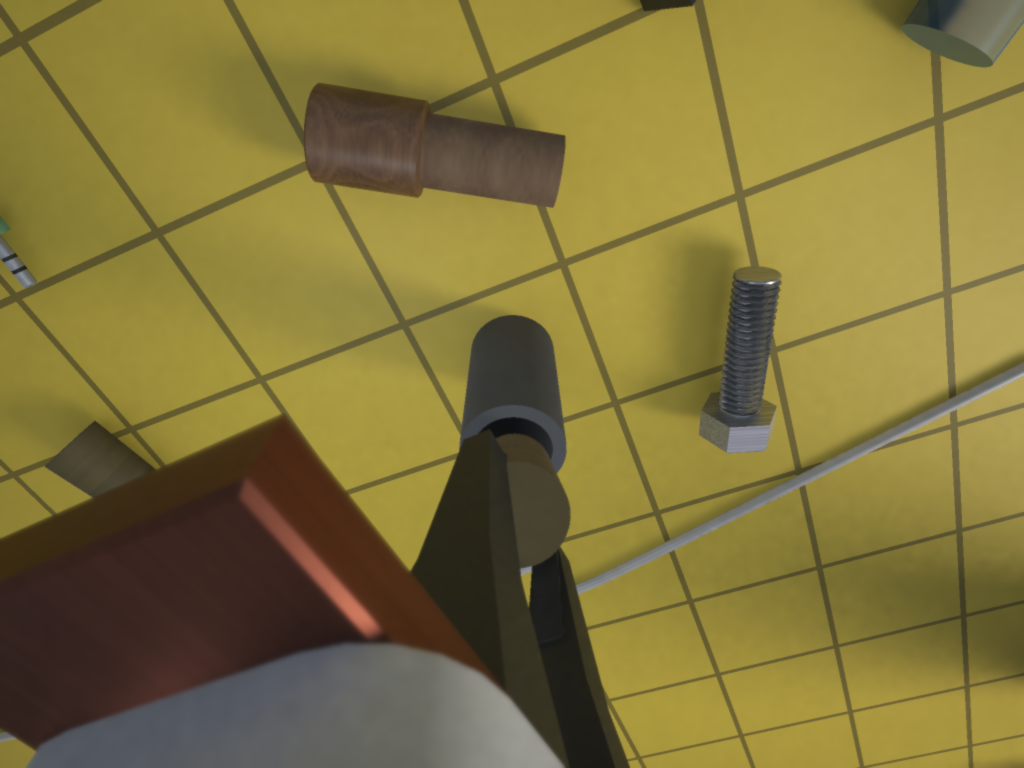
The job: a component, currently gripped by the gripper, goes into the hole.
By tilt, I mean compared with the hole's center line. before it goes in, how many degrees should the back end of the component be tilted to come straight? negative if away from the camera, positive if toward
-25°
